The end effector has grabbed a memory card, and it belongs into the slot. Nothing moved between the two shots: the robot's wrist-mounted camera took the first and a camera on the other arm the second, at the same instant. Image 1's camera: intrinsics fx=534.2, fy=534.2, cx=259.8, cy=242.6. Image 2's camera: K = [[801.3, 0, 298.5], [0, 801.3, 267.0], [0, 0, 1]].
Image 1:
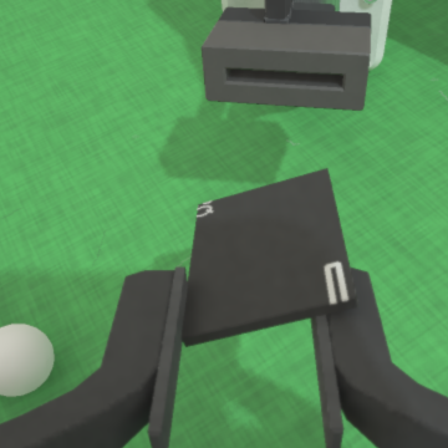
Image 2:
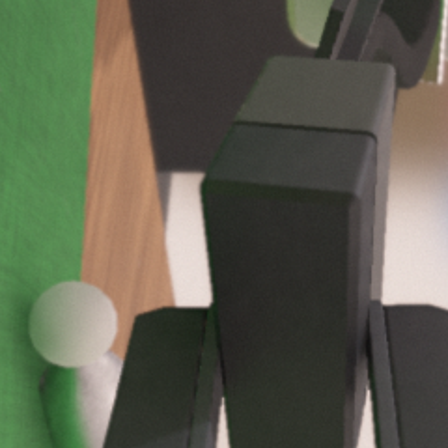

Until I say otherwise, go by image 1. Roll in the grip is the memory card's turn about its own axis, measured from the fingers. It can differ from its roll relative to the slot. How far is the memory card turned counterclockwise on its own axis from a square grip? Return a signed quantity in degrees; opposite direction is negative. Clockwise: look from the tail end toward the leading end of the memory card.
17

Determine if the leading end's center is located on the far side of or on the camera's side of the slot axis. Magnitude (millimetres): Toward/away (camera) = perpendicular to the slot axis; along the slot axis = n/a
Far side, 7.0 mm

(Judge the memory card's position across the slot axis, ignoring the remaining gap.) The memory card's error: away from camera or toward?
Away from the camera.

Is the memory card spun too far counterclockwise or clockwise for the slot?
Counterclockwise

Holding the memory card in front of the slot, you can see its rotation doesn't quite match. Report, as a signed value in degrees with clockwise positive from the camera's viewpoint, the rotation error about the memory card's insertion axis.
-17 degrees

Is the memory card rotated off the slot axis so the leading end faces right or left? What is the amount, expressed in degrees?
Left, 9 degrees

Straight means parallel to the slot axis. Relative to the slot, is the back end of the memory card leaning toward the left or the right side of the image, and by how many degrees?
Toward the right side, 9 degrees

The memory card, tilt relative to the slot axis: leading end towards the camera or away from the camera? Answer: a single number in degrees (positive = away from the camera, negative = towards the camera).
6

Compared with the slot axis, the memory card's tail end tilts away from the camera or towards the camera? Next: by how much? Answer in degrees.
Towards, 6 degrees
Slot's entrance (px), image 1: [283, 79]
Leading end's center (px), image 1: [263, 190]
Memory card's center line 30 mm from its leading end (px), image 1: [267, 312]
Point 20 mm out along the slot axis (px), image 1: [268, 127]
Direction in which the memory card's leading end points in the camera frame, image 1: [-0.01, -0.62, 0.78]
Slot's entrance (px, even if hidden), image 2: [330, 205]
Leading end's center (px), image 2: [314, 82]
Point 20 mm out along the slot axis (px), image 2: [356, 120]
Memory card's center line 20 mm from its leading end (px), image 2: [345, 6]
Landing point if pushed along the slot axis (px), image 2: [265, 196]
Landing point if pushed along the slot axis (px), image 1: [284, 111]
